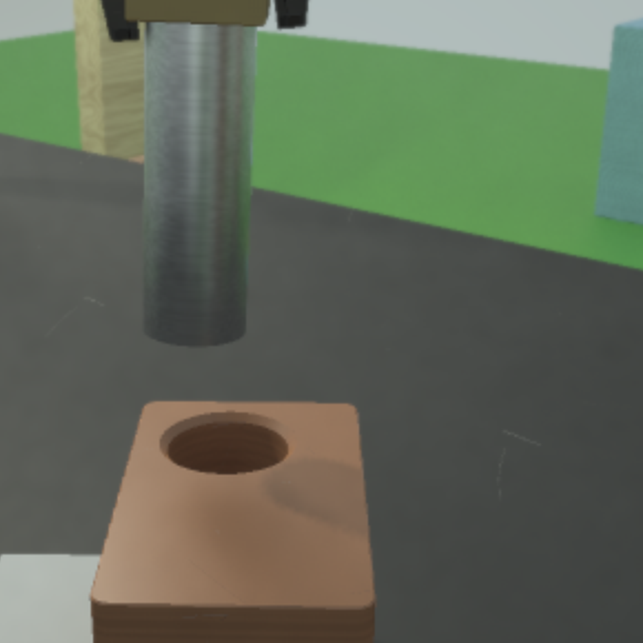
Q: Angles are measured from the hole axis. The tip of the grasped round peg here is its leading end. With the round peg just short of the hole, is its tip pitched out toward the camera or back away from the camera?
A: Out toward the camera

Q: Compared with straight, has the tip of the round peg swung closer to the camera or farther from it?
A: closer

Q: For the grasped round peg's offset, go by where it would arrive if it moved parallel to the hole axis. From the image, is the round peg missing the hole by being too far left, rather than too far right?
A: Yes

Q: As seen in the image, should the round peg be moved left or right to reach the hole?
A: Right

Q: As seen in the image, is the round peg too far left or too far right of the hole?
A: Too far left

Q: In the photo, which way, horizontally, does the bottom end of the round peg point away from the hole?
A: Left

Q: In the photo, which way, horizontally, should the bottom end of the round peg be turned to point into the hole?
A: Right

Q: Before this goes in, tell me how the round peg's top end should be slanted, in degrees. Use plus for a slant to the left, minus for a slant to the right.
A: +3°
